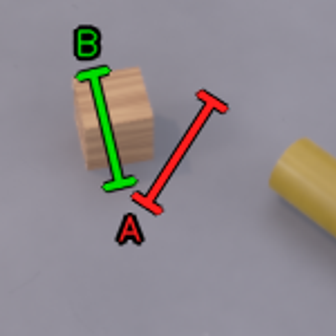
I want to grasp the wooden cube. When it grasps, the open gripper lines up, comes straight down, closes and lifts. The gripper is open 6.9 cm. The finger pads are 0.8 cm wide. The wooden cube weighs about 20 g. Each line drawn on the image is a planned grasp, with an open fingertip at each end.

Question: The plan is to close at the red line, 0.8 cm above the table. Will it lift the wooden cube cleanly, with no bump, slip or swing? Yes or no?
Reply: No
